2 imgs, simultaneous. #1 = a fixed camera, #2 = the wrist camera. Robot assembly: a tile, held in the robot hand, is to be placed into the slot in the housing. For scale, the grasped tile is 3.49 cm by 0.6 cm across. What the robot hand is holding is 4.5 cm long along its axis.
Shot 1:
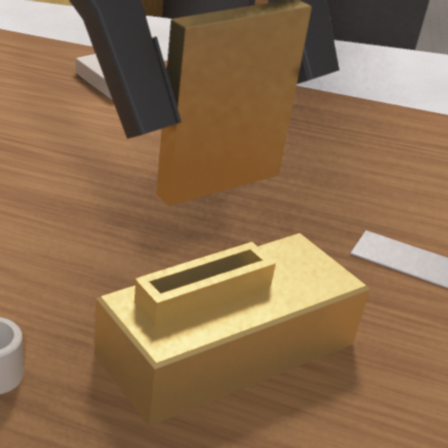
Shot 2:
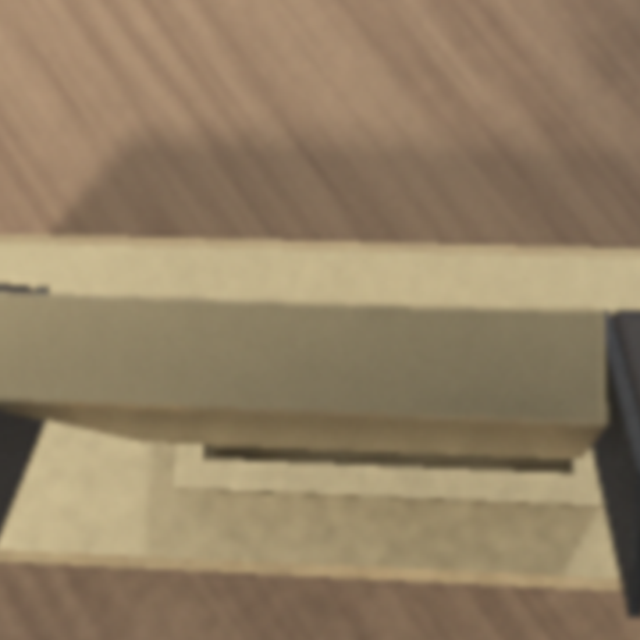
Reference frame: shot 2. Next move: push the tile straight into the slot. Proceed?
Yes. It's lined up and straight, so slide it straight in.
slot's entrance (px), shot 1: (207, 270)
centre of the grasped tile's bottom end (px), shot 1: (218, 185)
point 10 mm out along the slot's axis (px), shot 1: (211, 241)
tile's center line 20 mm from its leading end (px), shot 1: (228, 114)
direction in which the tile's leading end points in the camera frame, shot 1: [-0.03, 0.79, 0.62]
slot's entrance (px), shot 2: (386, 431)
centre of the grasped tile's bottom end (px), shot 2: (359, 411)
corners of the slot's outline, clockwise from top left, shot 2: (206, 390), (573, 403), (574, 474), (202, 459)
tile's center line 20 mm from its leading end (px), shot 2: (332, 391)
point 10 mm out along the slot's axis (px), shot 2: (377, 425)
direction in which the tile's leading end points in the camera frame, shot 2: [0.12, 0.35, 0.93]
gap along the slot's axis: 2.82 cm
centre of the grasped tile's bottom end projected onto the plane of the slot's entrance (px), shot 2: (387, 432)
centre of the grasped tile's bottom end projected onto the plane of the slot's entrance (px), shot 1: (206, 270)

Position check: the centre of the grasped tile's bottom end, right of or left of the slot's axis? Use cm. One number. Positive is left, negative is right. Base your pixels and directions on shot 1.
+0.01
